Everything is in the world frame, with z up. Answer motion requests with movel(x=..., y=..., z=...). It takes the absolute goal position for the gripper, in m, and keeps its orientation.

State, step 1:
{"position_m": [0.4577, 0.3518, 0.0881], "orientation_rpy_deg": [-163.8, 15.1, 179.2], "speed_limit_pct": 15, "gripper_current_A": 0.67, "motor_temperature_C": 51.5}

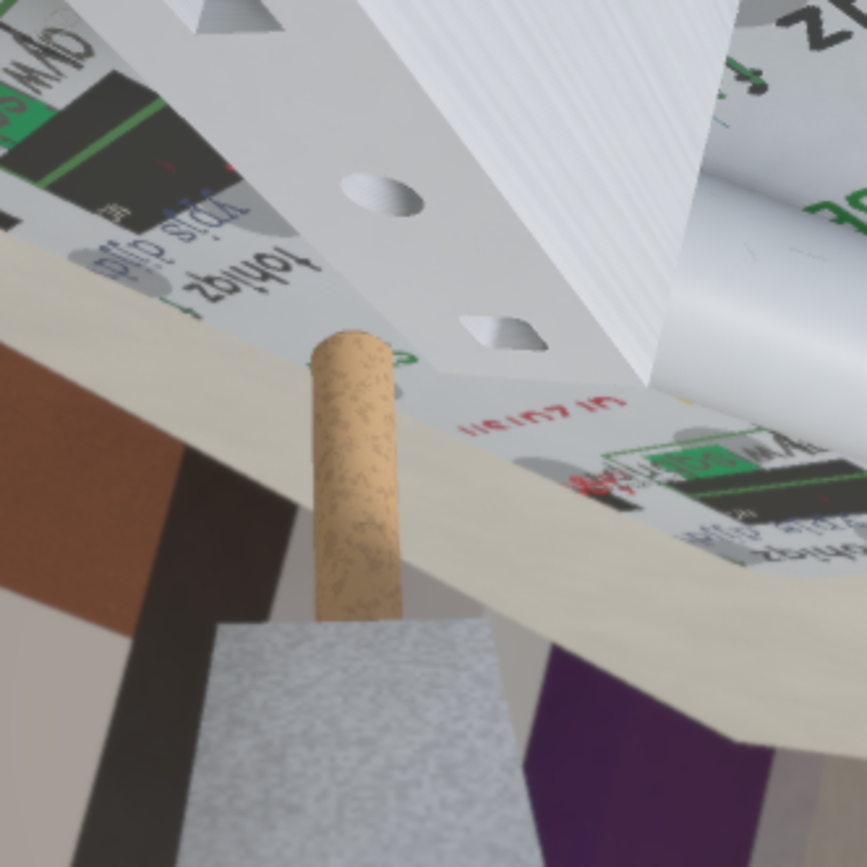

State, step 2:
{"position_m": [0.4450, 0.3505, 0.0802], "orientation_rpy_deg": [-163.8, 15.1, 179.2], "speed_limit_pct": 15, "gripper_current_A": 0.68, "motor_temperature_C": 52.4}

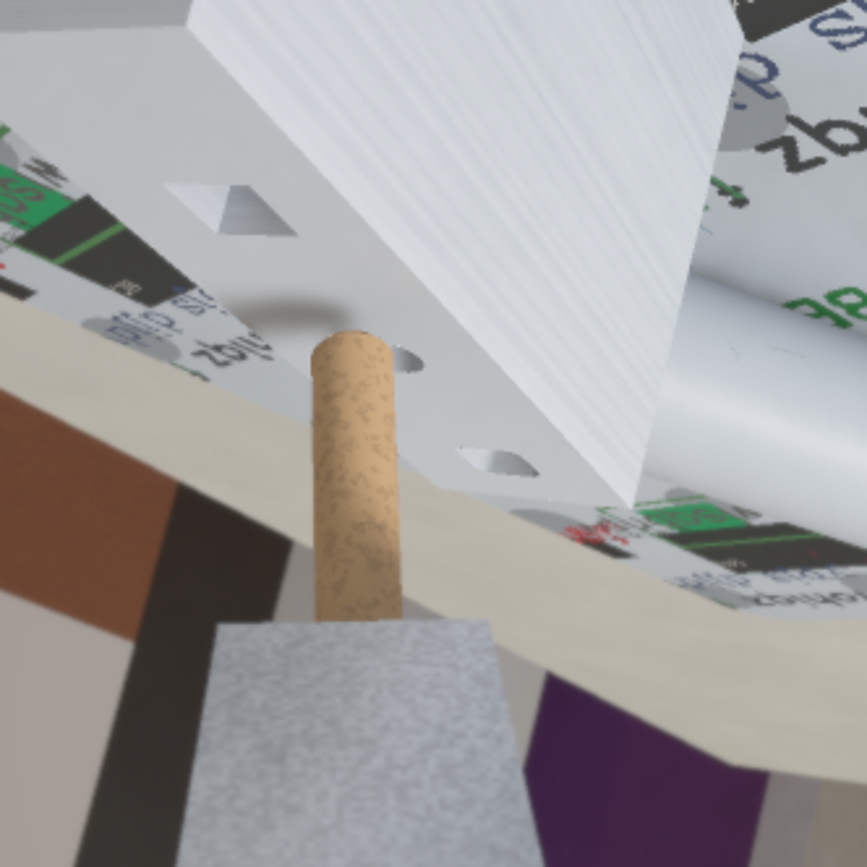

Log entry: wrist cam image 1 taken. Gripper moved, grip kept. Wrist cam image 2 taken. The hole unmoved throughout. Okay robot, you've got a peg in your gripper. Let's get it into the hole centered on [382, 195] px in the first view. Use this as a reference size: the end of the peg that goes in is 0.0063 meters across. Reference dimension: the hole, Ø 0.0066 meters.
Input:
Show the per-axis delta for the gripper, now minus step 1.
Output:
[-0.0127, -0.0013, -0.0079]

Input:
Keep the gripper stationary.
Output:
movel(x=0.4450, y=0.3505, z=0.0802)
